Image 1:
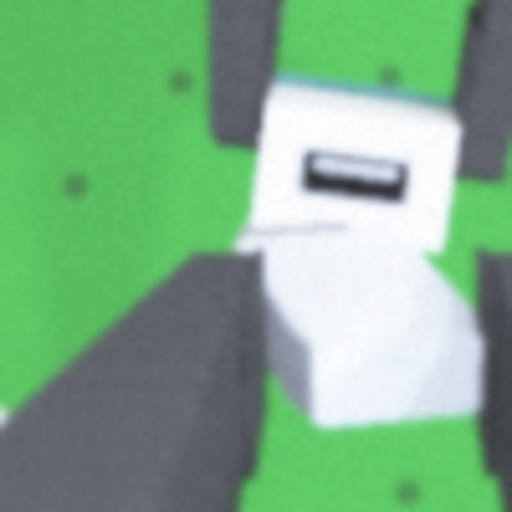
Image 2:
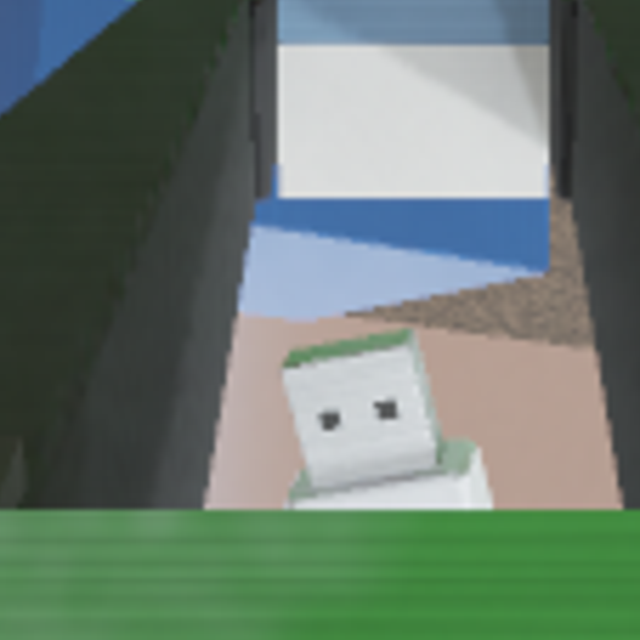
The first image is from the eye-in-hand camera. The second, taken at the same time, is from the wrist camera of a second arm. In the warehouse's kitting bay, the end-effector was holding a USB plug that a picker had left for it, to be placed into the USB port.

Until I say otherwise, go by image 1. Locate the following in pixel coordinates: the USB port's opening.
(355, 177)
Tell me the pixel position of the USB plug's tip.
(294, 241)
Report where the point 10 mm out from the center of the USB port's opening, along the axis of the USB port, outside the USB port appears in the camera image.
(354, 195)
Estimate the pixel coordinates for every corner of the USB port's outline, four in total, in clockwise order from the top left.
(303, 148), (412, 162), (405, 206), (298, 191)
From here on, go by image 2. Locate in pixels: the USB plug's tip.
(347, 346)
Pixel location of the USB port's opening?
(413, 175)
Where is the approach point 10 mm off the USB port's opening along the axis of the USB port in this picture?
(413, 287)
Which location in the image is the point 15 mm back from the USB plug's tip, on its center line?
(387, 498)
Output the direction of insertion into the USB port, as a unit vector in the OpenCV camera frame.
[0.00, -0.98, -0.19]
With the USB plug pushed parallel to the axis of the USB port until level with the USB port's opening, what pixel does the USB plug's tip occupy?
(345, 162)
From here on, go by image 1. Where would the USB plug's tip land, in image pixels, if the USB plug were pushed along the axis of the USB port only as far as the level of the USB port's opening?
(299, 208)
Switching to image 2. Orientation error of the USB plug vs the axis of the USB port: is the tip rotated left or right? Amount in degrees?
left, 14°
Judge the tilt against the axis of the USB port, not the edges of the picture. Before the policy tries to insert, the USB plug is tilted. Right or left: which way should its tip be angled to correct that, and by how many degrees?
Right, 14 degrees
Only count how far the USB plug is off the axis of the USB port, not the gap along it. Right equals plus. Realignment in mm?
5.9 mm
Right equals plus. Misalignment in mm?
-5.9 mm
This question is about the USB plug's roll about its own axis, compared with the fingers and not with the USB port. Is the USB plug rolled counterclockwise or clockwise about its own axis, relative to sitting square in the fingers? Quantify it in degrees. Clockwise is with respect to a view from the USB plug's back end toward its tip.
0°
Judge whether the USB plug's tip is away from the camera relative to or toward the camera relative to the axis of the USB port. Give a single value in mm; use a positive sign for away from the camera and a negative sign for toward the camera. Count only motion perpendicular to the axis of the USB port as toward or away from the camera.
4.6
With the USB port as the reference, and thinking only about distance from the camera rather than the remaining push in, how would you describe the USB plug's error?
Further from the camera than the target
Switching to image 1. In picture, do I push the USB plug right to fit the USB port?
Yes
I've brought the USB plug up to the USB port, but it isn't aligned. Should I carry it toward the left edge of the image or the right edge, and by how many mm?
The right edge, 6.6 mm
